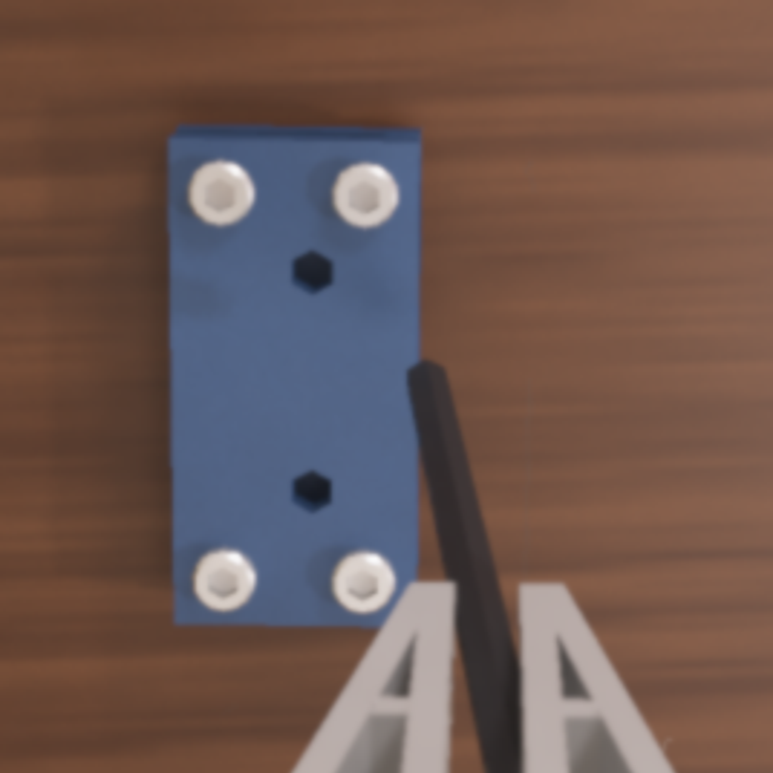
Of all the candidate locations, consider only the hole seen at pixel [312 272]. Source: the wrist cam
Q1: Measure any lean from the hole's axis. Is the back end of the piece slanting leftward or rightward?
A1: It slants rightward.
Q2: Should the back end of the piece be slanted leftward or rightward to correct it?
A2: It should be slanted leftward.
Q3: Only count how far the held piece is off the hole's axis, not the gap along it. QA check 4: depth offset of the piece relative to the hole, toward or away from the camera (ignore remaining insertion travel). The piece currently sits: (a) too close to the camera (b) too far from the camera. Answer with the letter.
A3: b
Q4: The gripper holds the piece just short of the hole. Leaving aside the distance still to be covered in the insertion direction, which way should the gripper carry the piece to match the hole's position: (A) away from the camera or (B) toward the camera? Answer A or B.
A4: B
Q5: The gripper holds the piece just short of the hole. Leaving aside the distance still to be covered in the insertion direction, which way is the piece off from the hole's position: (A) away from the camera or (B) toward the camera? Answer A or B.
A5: A
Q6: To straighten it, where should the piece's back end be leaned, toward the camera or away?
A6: It should be leaned toward the camera.
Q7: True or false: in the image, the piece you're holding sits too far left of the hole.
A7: False
